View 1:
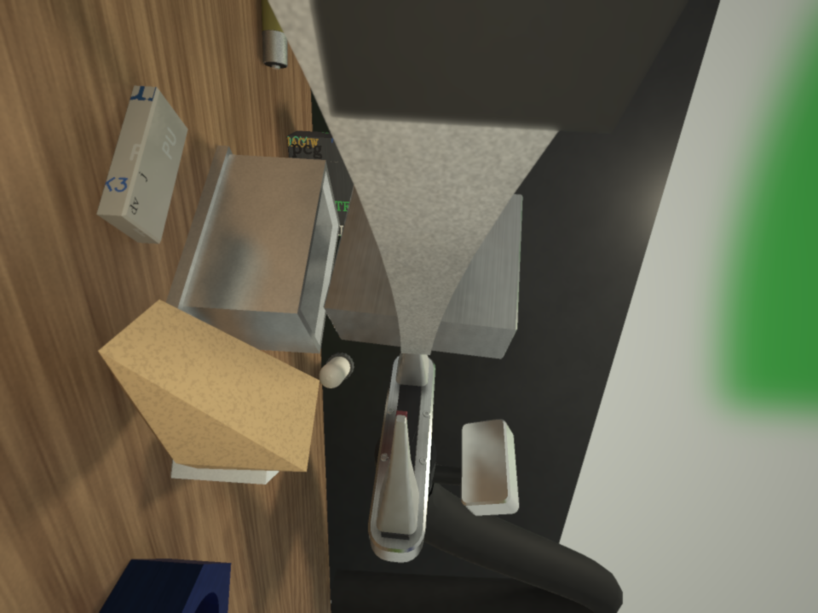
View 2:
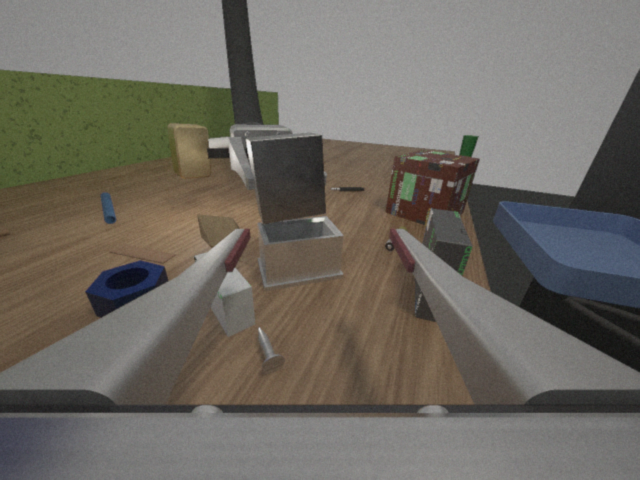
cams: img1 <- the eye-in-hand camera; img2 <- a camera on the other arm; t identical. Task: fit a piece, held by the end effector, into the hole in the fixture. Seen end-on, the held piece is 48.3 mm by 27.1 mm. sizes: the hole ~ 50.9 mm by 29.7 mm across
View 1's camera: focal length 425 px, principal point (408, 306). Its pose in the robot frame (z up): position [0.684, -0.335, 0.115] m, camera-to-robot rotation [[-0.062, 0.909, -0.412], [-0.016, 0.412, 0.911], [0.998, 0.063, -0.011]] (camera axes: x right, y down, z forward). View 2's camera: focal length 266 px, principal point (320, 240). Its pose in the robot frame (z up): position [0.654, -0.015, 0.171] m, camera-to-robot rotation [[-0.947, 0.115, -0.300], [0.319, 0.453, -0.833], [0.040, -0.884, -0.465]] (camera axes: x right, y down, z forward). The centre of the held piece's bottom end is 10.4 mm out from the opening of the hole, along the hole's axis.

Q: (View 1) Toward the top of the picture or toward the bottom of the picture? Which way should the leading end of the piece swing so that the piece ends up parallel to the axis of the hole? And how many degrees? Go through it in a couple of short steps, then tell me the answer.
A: Leading end at (347, 261)
50 mm back along its center line: (491, 276)
If it were straight, that would be at (489, 270)
The difference has a component of 5.7 px toward the bottom of the picture
At about 2.92 px/mm, that's 5.7 / 2.92 = 2.0 mm
Its back end leans asin(2.0 / 50) = 2° that way, so its leading end points toward the top of the picture
So: 2 deg down

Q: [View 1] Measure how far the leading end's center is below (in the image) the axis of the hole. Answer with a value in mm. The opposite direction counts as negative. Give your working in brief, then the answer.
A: Leading end at (347, 261), hole at (322, 260)
Gap along the axis ≈ 10.4 mm
Pushed straight in, it lands at (317, 259)
Its miss has a component of 0.2 px toward the top of the picture
Scale that way ≈ 2.79 px/mm
Offset = 0.2 / 2.79 = 0.1 mm
So: -0.1

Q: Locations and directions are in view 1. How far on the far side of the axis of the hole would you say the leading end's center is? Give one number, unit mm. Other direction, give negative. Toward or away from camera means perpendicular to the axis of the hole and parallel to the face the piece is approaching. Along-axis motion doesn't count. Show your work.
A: View 1: leading end at (347, 261), hole at (322, 260)
View 2: leading end at (291, 213), hole at (299, 228)
Let g be the gap along the axis, d the offset away from view 1's camera, and s the offset downward in view 1
s ≈ -0.1 mm
In view 1 it looks 8.4 mm out along the axis: 0.98 g + 0.21 d = 8.4
In view 2 it looks -5.9 mm across the axis (right is positive): 0.7 d - 0.71 s = -5.9
Solving: g = 10.4 mm, d = -8.5 mm
So: -8.5

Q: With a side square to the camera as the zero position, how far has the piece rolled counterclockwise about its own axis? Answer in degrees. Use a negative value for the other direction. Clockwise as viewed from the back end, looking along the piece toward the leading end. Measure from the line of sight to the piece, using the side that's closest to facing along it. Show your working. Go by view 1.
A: Across its leading end, its midline runs from (332, 323) to (359, 206)
Square to the camera, that would run from (341, 328) to (353, 192)
So it's rolled about 29° clockwise
So: -29

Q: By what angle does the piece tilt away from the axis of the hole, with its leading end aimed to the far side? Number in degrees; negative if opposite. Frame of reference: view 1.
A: +5

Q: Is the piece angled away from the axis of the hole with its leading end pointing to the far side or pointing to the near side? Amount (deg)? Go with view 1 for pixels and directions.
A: 5 deg to the far side

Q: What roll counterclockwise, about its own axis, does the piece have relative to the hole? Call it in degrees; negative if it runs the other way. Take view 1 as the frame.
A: 0

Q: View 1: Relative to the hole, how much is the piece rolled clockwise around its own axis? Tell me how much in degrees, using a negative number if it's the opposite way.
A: 0
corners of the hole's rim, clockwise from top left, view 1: (325, 178), (337, 226), (319, 338), (302, 306)
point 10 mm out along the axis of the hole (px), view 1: (349, 261)
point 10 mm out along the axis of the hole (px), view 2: (299, 217)
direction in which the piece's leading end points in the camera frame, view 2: [0.06, 0.90, 0.43]
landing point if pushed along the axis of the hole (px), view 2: (291, 225)

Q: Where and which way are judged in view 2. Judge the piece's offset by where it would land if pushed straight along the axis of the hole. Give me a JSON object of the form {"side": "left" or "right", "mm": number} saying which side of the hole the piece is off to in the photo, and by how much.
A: {"side": "left", "mm": 5.8}

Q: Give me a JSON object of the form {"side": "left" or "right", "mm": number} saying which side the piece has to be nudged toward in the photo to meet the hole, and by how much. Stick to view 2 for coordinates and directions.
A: {"side": "right", "mm": 5.8}
